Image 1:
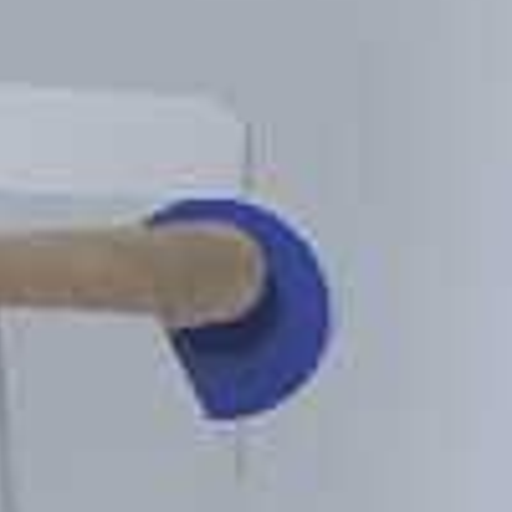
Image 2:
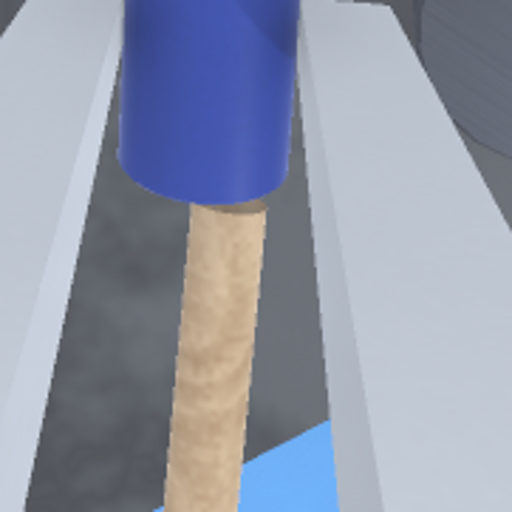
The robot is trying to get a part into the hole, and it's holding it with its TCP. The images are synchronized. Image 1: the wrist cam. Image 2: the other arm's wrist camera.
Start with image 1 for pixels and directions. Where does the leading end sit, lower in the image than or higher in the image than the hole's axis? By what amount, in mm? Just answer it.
Higher, 2.5 mm
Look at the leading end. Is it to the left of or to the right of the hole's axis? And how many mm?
Right, 0.1 mm
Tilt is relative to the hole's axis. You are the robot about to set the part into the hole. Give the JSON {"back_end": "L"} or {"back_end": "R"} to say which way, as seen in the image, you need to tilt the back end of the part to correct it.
{"back_end": "R"}
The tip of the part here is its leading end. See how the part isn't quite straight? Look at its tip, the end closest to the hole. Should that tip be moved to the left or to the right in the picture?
Left
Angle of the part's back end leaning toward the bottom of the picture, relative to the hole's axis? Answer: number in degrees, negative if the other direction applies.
1
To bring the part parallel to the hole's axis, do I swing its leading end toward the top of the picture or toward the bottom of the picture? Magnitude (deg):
Down, 1 deg
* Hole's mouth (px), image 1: [214, 309]
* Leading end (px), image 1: [214, 270]
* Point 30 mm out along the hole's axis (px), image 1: [203, 321]
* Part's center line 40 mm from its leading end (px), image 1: [22, 295]
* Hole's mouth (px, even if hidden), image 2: [202, 163]
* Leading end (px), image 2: [229, 202]
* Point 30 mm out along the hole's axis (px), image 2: [184, 463]
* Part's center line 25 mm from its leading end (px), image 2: [202, 486]
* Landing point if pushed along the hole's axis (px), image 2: [231, 166]
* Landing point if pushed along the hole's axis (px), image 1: [215, 270]
